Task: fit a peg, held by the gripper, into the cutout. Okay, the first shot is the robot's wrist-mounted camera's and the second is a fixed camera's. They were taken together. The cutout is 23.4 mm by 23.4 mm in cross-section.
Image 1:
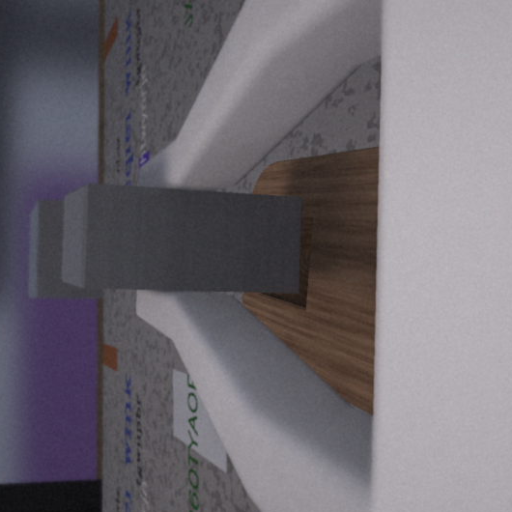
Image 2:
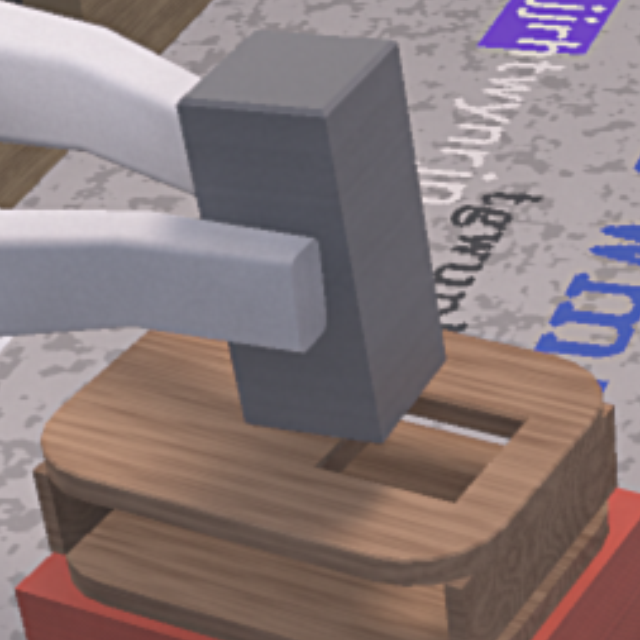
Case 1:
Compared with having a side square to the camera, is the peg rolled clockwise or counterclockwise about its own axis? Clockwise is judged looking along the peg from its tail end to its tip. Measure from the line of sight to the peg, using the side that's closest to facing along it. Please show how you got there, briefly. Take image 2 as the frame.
Across its tip, its midline runs from (285, 386) to (411, 404)
Square to the camera, that would run from (277, 408) to (417, 382)
So it's rolled about 32° clockwise
So: Clockwise
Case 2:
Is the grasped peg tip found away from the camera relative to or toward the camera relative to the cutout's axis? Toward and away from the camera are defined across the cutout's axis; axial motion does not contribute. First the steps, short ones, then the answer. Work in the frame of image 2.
Image 2: tip at (347, 395), cutout at (423, 441)
Image 1: tip at (274, 245), cutout at (283, 259)
Let g be the gap along the axis, d the offset away from image 2's camera, and s the offset to the right in image 2
s ≈ -10.7 mm
In image 2 it looks 8.2 mm out along the axis: 0.83 g + 0.56 d + 0.01 s = 8.2
In image 1 it looks -3.6 mm across the axis (down is positive): 0.88 d + 0.48 s = -3.6
Solving: g = 8.8 mm, d = 1.7 mm
So: Away
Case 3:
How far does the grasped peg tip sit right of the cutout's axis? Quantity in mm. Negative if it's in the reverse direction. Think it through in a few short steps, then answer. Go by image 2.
Tip at (347, 395), cutout at (423, 441)
Gap along the axis ≈ 8.8 mm
Pushed straight in, it lands at (353, 443)
Its miss has a component of 69.7 px left
Scale that way ≈ 6.5 px/mm
Offset = 69.7 / 6.5 = 10.7 mm
So: -10.7
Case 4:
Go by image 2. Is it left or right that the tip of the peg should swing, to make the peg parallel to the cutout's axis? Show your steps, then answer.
Tip at (347, 395)
50 mm back along its center line: (292, 96)
If it were straight, that would be at (310, 96)
The difference has a component of 17.6 px left
At about 7.19 px/mm, that's 17.6 / 7.19 = 2.4 mm
Its tail end leans asin(2.4 / 50) = 3° that way, so its tip points right
So: Left
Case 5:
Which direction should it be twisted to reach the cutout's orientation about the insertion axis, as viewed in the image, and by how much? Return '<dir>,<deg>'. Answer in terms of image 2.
clockwise,5
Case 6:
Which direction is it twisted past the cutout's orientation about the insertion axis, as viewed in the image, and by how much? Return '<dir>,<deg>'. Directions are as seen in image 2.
counterclockwise,5
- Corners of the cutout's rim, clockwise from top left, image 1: (264, 217), (311, 219), (304, 308), (259, 293)
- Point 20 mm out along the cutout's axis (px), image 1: (216, 257)
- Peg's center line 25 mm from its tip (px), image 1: (185, 241)
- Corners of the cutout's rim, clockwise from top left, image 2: (395, 387), (525, 418), (453, 500), (319, 465)
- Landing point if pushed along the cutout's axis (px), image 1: (305, 246)
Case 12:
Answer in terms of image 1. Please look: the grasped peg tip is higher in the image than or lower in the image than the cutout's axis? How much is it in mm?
Higher, 3.7 mm
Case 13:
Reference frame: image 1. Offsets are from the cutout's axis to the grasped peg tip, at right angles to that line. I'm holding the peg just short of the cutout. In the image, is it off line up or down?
up
